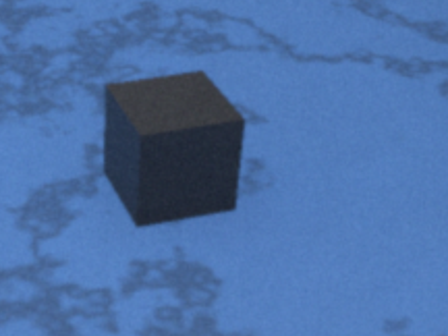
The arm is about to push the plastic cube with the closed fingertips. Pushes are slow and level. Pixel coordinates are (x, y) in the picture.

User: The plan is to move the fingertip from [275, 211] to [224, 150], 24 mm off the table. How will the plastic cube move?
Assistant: It slides, and turns counterclockwise by about 25° (seen from above).
